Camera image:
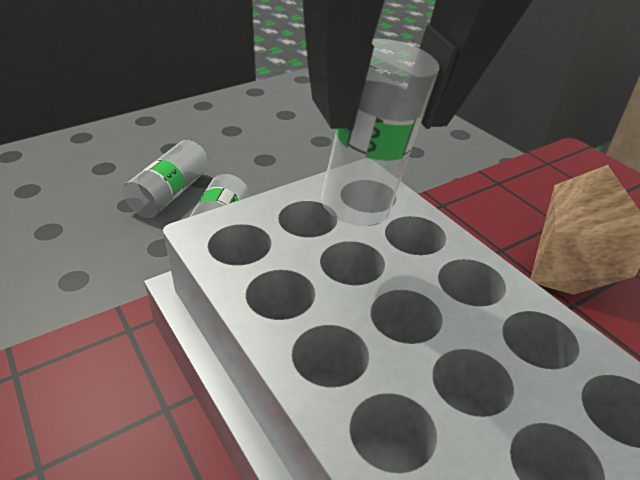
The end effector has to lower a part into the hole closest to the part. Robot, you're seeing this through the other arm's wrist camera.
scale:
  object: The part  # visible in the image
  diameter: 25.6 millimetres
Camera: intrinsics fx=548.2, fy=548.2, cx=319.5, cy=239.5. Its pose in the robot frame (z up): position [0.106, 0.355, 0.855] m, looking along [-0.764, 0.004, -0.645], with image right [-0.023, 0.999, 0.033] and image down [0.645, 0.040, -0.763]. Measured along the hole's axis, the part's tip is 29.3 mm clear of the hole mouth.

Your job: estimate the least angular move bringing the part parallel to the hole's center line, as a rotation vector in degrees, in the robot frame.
[9, -1, 0]
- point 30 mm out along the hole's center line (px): (358, 201)
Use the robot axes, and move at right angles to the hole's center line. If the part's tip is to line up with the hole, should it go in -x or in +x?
-x
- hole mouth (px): (352, 262)
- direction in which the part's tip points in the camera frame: [-0.18, 0.74, 0.65]
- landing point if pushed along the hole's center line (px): (349, 264)
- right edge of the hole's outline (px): (385, 265)
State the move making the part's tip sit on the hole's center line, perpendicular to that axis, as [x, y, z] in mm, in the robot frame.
[-1.1, 1.1, 0.0]
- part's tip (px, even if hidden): (355, 205)
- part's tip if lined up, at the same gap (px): (358, 203)
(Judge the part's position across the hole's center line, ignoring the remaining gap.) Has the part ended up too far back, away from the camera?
No
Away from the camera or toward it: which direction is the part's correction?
Away from the camera.
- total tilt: 8.6°
